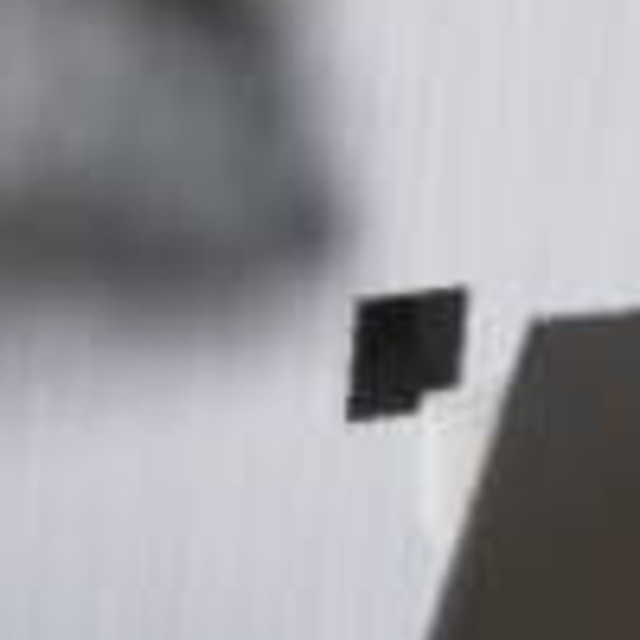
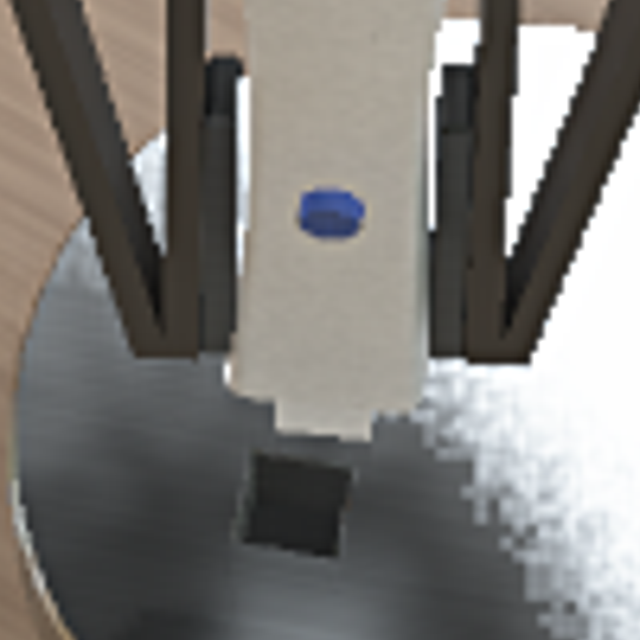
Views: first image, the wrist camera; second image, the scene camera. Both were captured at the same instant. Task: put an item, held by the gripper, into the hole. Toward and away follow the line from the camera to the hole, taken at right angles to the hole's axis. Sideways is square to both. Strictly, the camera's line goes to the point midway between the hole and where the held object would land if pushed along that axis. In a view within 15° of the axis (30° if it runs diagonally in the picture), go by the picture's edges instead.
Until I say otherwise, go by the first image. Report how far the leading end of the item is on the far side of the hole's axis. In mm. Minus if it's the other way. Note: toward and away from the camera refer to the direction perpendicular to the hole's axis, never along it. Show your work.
The first image: tip at (473, 440), hole at (408, 353)
The second image: tip at (327, 394), hole at (293, 504)
Let g be the gap along the axis, d the offset away from the first image's camera, and s the offset to the right in the first image
s ≈ -0.1 mm
In the first image it looks 4.4 mm out along the axis: 0.55 g + 0.84 d = 4.4
In the second image it looks 5.7 mm out along the axis: 0.44 g - 0.47 d - 0.76 s = 5.7
Solving: g = 10.8 mm, d = -1.8 mm
So: -1.8
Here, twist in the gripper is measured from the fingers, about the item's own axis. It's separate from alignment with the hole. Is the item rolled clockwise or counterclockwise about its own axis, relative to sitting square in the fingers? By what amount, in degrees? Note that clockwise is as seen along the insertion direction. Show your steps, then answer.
Across its tip, its midline runs from (418, 453) to (528, 426)
Square in the fingers, that would run from (418, 459) to (528, 421)
So it's rolled about 5° clockwise
So: 5 deg clockwise
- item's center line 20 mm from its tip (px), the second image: (336, 204)
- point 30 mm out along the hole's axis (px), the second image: (304, 231)
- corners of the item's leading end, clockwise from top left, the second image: (284, 346), (380, 356), (370, 442), (273, 431)
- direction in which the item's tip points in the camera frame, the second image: [0.06, 0.45, 0.89]
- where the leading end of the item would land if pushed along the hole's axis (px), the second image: (322, 487)
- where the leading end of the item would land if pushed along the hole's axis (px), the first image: (385, 327)
